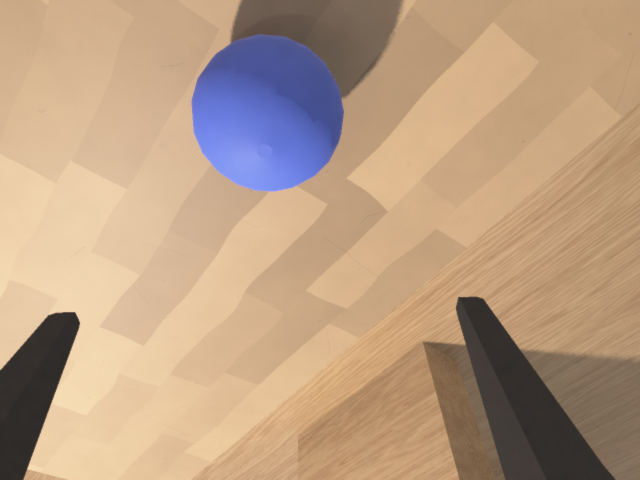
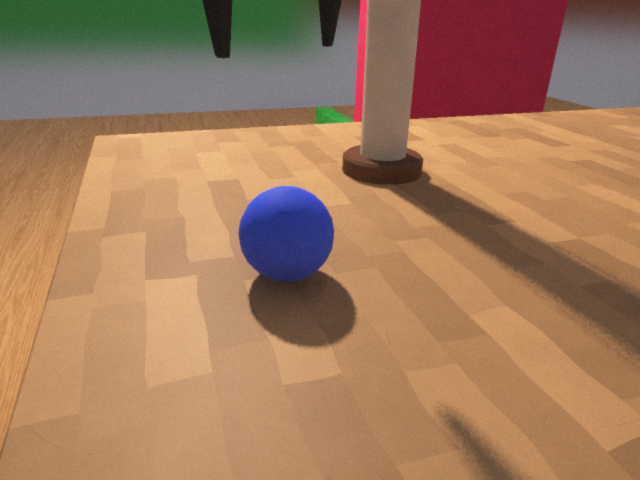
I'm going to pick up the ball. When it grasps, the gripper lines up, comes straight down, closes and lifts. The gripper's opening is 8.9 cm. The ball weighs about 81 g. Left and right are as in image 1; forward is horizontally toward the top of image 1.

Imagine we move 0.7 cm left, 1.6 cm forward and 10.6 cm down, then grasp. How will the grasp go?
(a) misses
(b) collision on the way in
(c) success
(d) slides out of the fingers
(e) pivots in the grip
d

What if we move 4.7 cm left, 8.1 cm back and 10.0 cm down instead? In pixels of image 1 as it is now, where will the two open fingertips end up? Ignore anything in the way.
(105, 283) and (284, 276)

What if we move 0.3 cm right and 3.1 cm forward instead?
(42, 205) and (499, 190)
